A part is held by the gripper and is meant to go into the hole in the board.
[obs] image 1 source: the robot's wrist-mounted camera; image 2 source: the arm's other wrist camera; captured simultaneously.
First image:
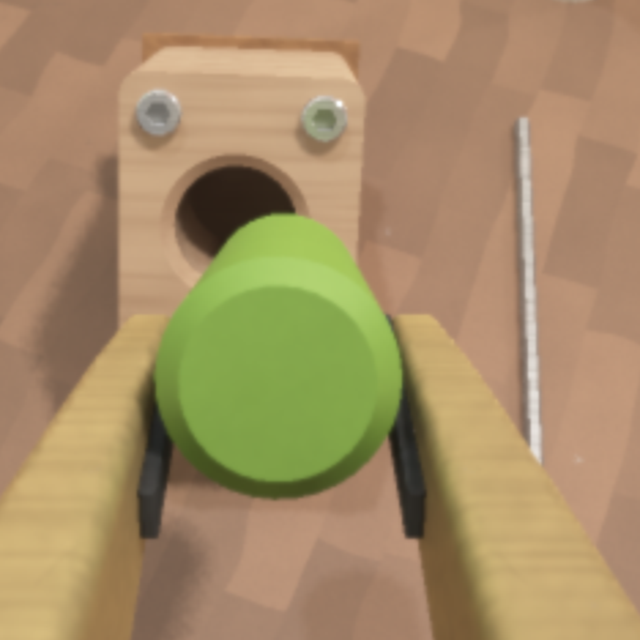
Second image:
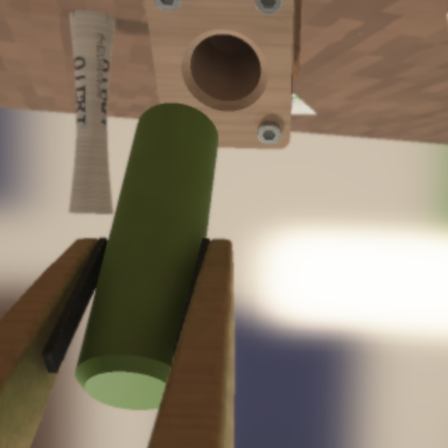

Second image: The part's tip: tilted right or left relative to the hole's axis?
left
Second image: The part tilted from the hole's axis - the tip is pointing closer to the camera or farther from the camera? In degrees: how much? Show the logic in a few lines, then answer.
Tip at (179, 130)
50 mm back along its center line: (141, 334)
If it were straight, that would be at (126, 303)
The difference has a component of 30.4 px farther from the camera
At about 4.06 px/mm, that's 30.4 / 4.06 = 7.5 mm
Its back end leans asin(7.5 / 50) = 9° that way, so its tip points closer to the camera
So: 9 degrees closer
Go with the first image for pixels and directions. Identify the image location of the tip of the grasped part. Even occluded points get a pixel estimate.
(284, 285)
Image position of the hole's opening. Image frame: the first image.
(235, 229)
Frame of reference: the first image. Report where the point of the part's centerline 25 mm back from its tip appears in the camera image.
(282, 314)
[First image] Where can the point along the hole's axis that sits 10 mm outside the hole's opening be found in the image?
(232, 246)
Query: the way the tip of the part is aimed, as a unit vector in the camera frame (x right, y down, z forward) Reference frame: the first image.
[0.01, -0.10, 0.99]
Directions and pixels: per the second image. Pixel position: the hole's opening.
(224, 72)
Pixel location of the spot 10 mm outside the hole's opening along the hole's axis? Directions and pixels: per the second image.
(220, 92)
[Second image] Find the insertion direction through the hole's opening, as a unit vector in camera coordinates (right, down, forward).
[0.02, -0.69, 0.72]
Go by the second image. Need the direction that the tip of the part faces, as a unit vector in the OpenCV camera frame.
[0.01, -0.80, 0.60]
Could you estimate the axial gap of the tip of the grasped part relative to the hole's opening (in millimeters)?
27.5
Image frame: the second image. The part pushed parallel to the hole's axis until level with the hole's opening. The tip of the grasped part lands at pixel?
(196, 70)
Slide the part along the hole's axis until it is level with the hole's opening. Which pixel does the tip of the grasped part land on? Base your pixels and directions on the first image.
(284, 232)
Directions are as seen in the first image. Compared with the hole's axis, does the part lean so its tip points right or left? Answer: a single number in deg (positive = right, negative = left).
1
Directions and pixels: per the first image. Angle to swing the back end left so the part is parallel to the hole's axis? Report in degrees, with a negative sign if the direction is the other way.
-1
